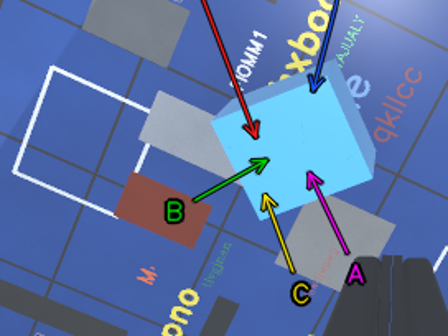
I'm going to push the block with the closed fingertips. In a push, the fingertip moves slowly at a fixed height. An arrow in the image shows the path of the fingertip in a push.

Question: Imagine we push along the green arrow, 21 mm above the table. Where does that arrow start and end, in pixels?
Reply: From (194, 200) to (266, 160)

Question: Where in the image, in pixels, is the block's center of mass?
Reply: (299, 137)

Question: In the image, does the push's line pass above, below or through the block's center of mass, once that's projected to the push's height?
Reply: Through it

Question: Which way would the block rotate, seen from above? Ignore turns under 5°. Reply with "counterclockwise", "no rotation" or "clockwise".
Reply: no rotation
